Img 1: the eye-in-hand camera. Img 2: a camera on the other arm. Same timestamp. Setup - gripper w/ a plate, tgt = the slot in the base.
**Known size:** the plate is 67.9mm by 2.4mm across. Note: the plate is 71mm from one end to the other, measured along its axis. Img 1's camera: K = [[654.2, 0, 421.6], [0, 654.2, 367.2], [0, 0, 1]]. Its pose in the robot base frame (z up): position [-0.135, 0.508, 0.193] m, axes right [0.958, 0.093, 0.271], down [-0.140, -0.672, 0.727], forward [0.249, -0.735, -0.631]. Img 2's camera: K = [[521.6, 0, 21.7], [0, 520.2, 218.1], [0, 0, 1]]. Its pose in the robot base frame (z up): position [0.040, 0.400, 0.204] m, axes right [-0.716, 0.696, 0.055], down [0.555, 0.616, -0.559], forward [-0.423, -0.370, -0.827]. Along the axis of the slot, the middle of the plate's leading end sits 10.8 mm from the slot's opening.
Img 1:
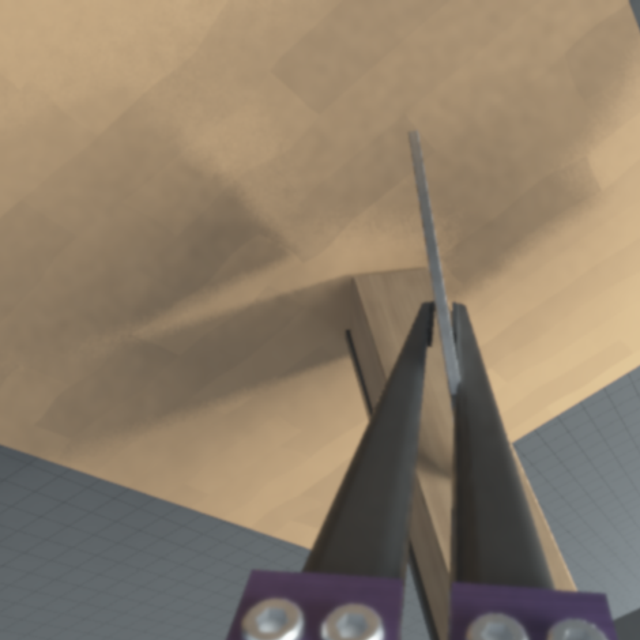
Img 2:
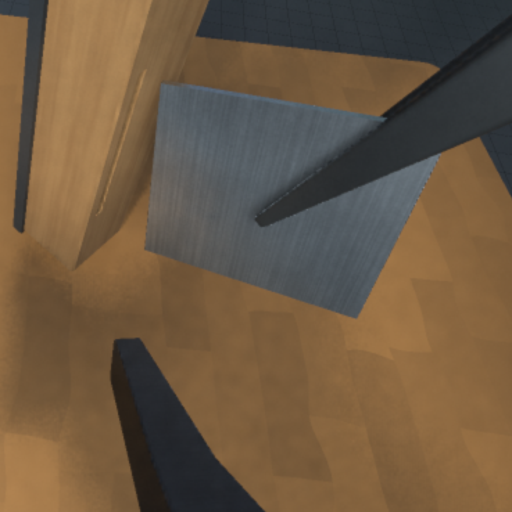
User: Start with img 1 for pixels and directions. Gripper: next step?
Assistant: Swing the plate's rear end 6° to the right and 21° away from the viewer, pivoting on its leading end. Turn it 8° anticlockwise, as seen from its rear end. Move the plate 11 mm to the right and 3 mm toward the viewer. Then slide it straight in.
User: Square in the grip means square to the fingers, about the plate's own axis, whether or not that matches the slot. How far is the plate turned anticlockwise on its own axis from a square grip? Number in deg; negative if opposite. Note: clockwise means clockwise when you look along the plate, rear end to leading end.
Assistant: 11
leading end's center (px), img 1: (449, 377)
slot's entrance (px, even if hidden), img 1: (477, 413)
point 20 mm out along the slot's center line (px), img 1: (487, 371)
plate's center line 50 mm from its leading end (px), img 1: (439, 298)
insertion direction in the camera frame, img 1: [-0.09, 0.67, 0.74]
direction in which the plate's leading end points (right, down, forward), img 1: [0.09, 0.40, 0.91]
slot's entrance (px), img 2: (116, 154)
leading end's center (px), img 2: (152, 174)
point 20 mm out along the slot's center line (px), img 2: (165, 190)
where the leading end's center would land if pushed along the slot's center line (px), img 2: (128, 156)
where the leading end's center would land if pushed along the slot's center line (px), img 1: (445, 399)
